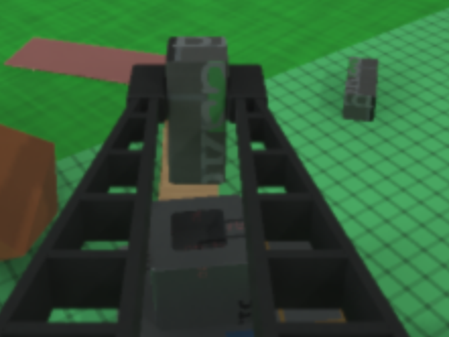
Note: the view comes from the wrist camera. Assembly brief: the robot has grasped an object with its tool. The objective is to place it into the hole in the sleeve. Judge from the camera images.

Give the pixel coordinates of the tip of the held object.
(197, 168)

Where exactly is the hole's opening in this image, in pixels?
(198, 229)

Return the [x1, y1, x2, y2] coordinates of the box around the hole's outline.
[169, 208, 228, 251]

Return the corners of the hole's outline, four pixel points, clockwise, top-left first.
(169, 212), (222, 208), (228, 246), (172, 251)

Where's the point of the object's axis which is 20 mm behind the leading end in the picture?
(197, 104)

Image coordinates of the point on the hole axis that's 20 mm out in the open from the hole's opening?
(195, 177)

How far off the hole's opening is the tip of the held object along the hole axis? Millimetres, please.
25.3 mm

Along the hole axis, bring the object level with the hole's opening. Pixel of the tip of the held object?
(200, 235)

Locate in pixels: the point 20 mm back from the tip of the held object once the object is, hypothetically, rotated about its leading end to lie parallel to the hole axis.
(193, 108)

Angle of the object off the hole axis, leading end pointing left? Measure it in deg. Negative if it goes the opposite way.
2.7

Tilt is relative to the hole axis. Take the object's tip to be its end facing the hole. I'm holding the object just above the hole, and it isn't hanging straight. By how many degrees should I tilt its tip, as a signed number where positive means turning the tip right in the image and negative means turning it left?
2.7°

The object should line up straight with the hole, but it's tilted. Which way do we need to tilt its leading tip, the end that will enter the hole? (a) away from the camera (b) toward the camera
a

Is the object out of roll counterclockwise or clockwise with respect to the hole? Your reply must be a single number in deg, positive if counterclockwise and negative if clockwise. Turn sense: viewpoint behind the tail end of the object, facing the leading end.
-4.0

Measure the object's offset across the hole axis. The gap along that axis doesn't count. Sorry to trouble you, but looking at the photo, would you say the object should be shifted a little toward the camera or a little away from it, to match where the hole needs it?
away
